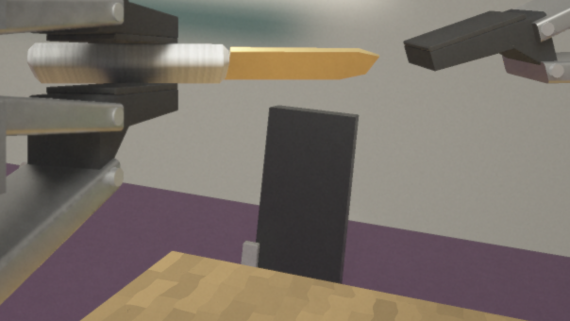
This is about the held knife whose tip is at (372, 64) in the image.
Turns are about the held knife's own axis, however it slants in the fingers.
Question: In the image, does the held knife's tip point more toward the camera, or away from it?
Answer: Away
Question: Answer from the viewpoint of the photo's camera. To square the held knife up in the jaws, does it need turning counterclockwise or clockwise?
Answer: Clockwise
